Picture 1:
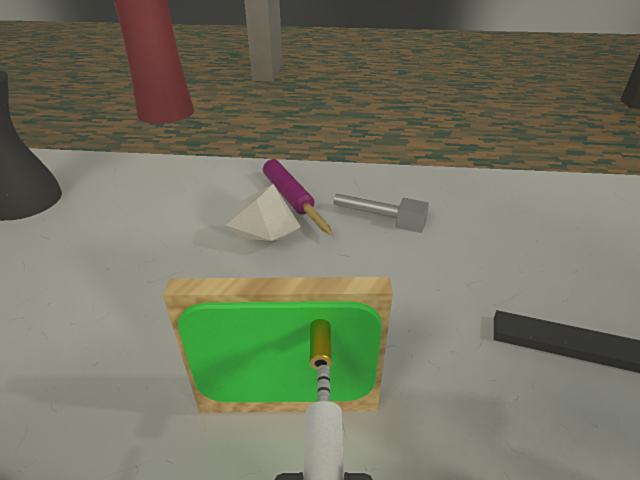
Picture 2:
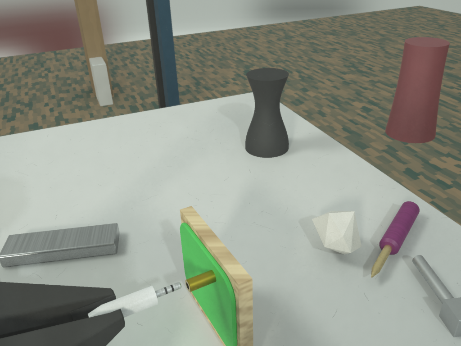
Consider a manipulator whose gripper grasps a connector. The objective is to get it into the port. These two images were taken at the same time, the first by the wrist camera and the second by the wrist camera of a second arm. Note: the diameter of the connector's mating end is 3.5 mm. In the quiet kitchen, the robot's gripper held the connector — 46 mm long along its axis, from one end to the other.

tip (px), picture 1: (323, 367)
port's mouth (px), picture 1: (320, 363)
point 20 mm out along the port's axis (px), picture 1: (321, 424)
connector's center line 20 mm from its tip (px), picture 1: (323, 432)
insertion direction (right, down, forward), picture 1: [-0.01, -0.61, 0.79]
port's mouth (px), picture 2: (187, 286)
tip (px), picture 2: (180, 284)
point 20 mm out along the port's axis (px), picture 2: (151, 300)
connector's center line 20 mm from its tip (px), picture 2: (143, 299)
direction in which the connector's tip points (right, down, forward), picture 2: [0.89, -0.26, 0.38]
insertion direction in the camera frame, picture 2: [0.88, -0.26, 0.39]
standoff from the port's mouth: 4.1 mm
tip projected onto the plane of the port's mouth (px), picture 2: (187, 282)
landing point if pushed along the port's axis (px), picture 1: (323, 356)
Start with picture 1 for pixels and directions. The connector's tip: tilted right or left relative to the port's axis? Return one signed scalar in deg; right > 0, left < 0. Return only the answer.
1
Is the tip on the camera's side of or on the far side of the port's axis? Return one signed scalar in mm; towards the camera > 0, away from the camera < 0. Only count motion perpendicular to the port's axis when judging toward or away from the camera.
3.5
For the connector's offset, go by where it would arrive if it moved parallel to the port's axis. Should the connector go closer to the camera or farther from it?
Farther
